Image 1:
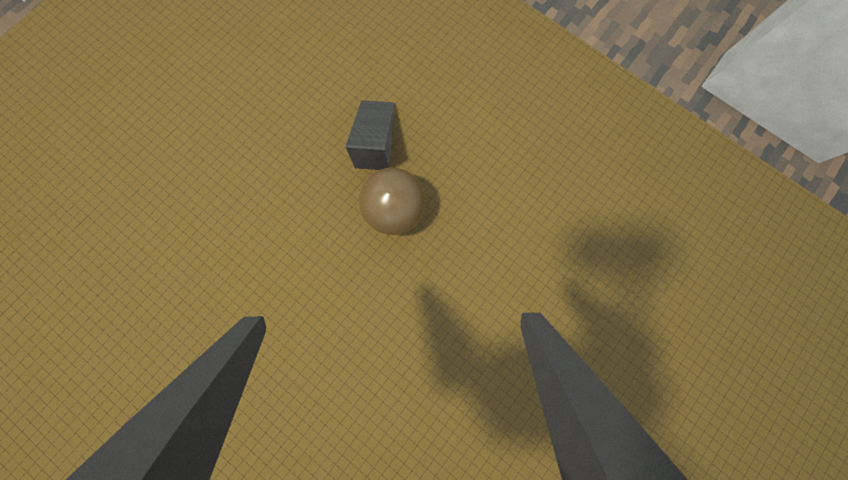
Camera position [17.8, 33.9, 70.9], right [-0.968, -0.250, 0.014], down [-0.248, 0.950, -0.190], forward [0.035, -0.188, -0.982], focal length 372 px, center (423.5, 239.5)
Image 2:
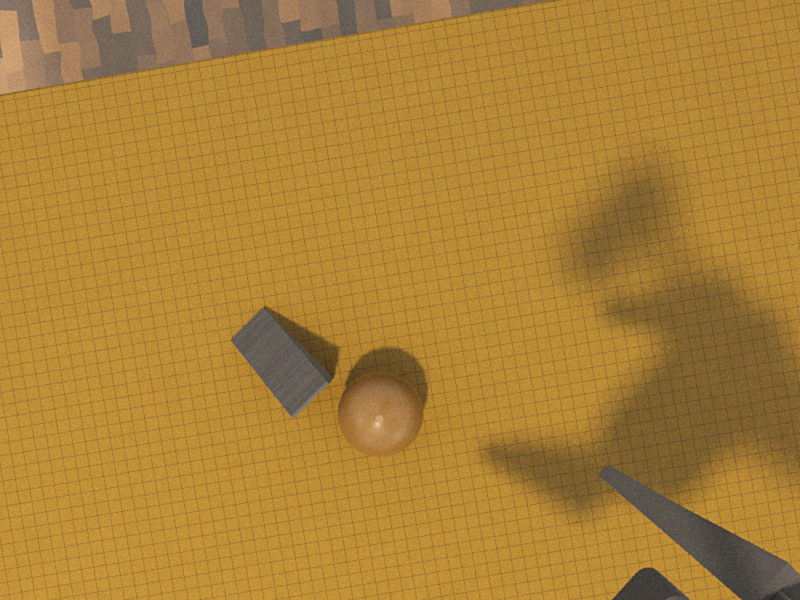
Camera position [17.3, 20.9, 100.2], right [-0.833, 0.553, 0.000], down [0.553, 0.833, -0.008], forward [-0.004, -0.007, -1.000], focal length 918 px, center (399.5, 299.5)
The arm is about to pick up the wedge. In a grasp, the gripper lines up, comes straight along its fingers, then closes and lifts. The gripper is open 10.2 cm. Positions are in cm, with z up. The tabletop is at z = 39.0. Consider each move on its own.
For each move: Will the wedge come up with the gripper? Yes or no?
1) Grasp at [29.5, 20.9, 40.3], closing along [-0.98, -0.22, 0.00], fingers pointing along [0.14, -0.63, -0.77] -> No
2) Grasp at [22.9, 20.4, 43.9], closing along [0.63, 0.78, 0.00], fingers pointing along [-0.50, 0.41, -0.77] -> No
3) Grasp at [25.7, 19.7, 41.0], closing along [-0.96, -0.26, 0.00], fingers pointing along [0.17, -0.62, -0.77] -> Yes
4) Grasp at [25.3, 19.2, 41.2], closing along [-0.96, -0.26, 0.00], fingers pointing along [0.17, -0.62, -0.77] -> Yes
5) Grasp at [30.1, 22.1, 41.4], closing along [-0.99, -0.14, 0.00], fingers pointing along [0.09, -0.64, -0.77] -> No
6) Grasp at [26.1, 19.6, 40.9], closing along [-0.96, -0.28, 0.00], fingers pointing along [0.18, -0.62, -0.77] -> Yes
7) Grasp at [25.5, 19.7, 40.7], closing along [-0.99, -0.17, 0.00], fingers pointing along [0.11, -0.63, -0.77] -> Yes
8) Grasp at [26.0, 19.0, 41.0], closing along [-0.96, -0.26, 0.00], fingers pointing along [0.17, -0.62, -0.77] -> Yes
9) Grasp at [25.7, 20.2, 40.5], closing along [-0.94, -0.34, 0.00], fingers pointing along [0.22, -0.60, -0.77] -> Yes
